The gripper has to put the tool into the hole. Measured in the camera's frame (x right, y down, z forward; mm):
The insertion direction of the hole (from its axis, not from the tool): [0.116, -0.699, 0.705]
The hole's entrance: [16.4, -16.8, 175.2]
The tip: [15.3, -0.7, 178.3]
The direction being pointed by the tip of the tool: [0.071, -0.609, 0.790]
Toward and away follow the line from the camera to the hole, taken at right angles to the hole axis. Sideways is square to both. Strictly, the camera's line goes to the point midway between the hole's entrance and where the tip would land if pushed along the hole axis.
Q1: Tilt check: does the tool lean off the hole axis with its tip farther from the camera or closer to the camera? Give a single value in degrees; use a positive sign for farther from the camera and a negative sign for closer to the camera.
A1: +7
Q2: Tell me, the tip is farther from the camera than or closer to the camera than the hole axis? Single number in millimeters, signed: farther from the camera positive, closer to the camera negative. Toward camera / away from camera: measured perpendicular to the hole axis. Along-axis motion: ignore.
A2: +13.7
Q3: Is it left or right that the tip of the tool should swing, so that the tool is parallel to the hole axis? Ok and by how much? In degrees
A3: right, 3°
